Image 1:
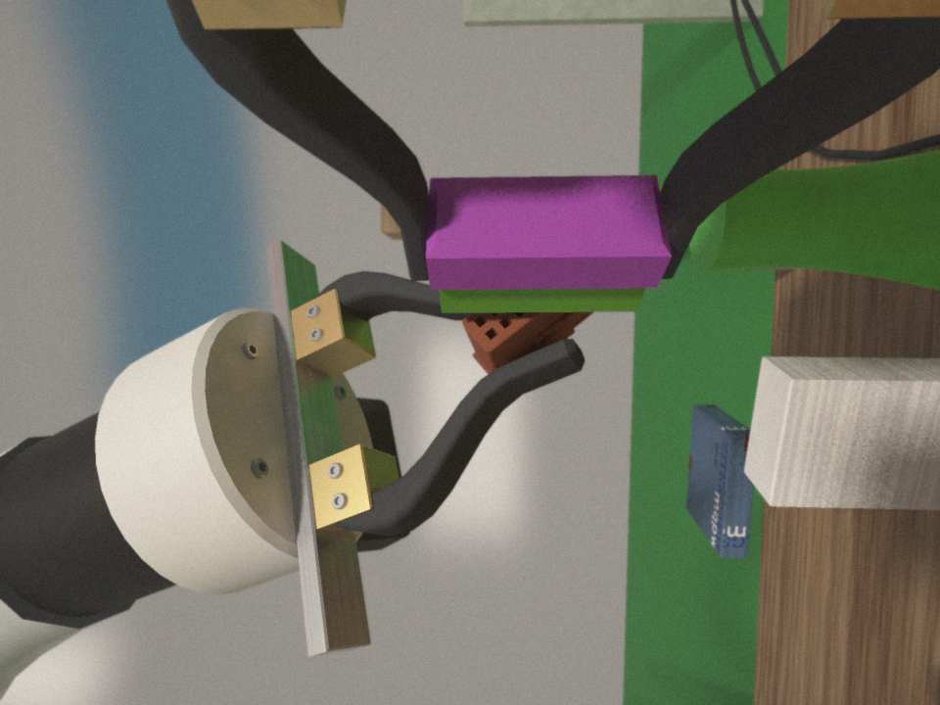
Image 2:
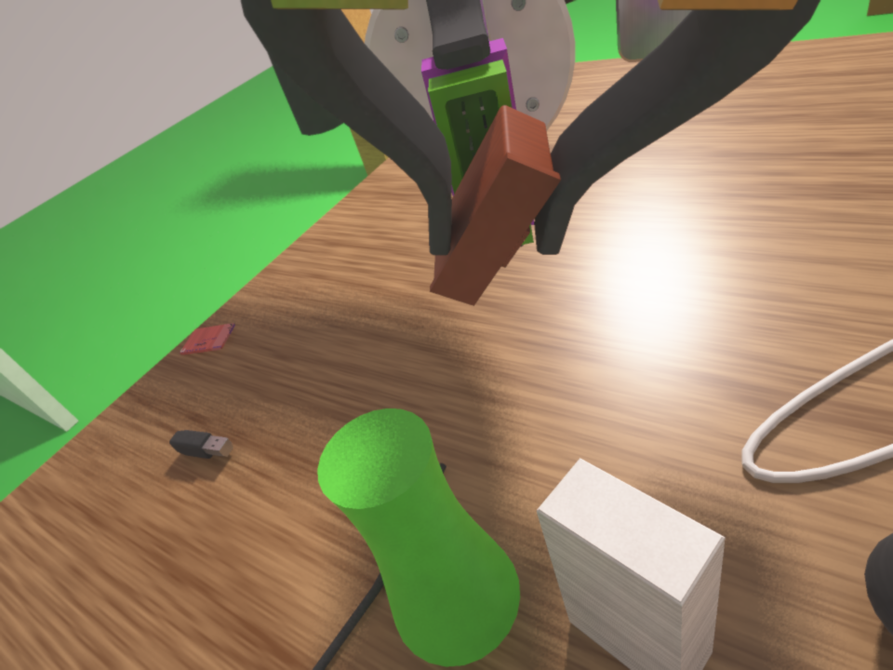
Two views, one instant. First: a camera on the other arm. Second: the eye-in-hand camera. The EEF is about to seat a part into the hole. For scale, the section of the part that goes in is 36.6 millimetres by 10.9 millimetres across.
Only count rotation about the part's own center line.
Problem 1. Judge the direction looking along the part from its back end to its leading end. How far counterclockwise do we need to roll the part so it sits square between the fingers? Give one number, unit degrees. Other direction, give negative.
23.0
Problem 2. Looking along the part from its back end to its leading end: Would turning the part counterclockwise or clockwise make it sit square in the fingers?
Counterclockwise
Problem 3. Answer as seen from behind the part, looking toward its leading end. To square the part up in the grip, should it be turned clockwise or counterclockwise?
Counterclockwise
